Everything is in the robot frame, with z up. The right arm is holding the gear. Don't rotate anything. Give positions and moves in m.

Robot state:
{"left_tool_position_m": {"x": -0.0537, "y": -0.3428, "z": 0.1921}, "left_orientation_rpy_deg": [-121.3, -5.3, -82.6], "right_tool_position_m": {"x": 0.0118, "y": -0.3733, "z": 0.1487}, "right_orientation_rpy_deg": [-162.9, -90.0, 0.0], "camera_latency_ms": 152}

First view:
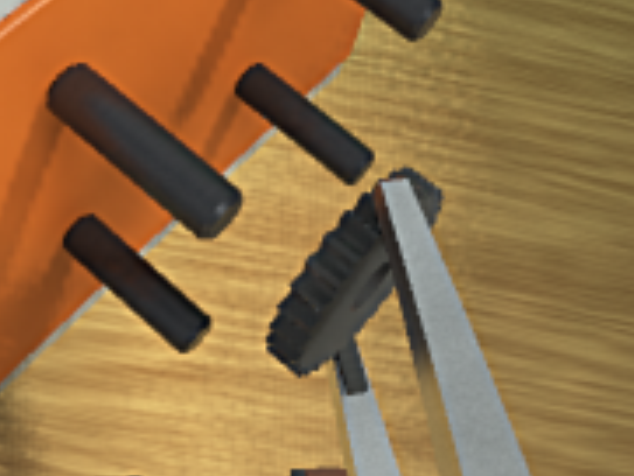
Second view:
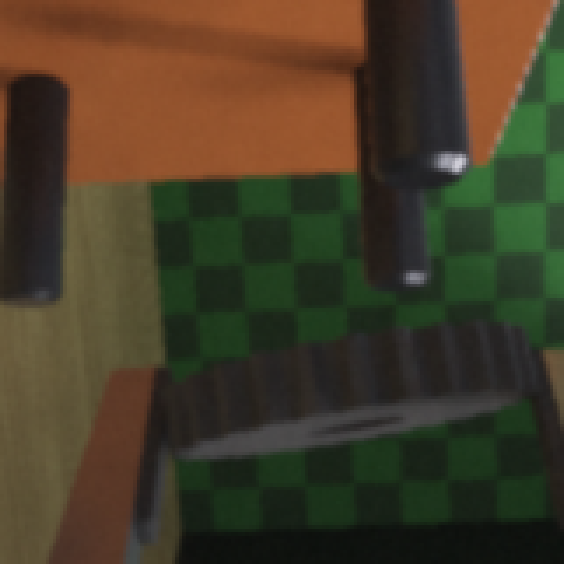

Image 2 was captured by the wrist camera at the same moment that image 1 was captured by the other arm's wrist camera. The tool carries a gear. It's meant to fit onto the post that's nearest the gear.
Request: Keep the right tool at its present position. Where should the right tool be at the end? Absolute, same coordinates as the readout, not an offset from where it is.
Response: {"x": 0.0118, "y": -0.3733, "z": 0.1487}

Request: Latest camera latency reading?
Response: 152 ms
